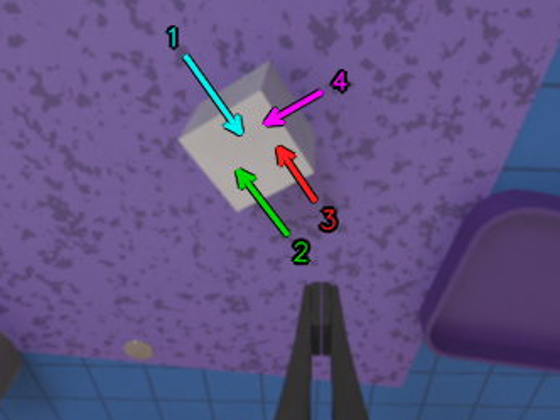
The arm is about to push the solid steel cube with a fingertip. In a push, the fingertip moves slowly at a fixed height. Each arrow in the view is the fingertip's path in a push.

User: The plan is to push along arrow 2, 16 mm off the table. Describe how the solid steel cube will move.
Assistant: It slides, and turns clockwise by about 15° (seen from above).
